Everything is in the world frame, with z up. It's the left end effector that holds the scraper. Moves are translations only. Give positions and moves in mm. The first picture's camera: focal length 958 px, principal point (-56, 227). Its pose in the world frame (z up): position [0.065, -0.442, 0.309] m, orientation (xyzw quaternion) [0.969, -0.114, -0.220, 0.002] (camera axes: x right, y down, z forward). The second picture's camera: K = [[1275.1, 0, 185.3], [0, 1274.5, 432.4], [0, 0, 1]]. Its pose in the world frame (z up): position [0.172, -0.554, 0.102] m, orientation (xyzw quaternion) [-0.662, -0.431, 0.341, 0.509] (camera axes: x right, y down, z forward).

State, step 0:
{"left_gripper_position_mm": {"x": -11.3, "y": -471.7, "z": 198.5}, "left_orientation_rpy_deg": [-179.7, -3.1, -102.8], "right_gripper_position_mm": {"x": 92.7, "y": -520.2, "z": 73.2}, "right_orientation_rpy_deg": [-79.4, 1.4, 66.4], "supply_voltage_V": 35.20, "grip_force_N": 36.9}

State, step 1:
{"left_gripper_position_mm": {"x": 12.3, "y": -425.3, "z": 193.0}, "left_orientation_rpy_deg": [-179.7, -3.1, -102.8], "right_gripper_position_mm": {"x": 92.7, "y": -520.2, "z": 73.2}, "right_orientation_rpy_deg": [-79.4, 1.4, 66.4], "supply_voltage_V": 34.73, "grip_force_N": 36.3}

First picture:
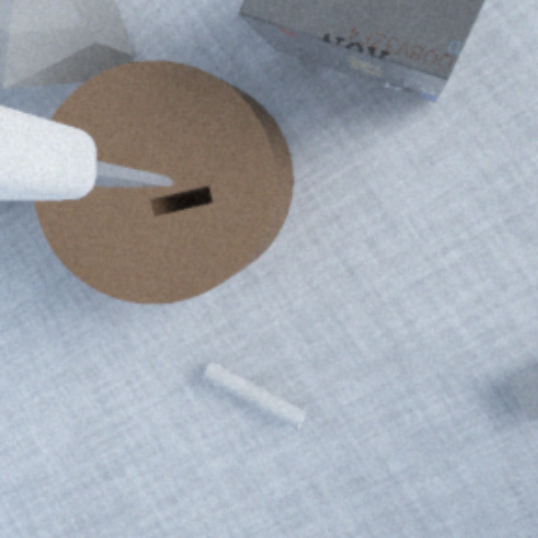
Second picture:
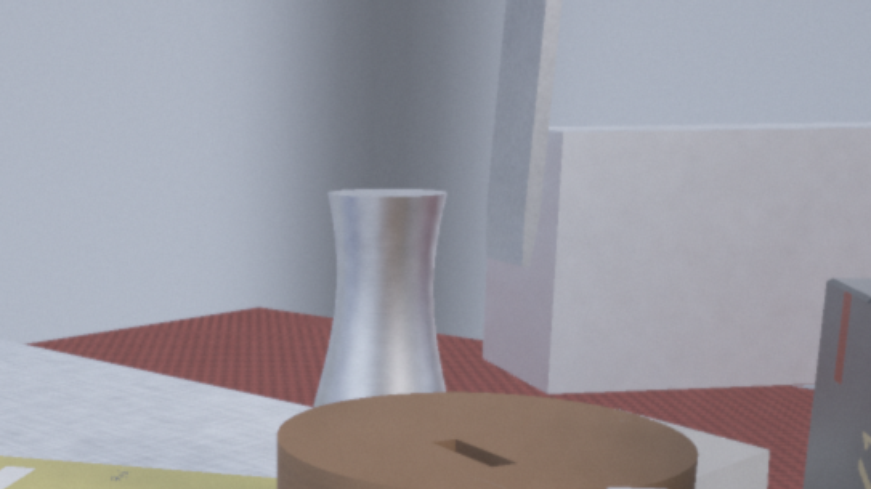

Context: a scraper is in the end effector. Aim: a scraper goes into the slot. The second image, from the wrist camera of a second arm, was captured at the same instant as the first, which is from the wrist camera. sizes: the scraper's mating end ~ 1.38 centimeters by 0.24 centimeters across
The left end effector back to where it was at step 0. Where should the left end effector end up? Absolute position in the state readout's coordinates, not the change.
{"x": -11.3, "y": -471.7, "z": 198.5}
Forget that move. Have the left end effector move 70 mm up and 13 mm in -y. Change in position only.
{"x": 0.0, "y": -13.0, "z": 70.0}
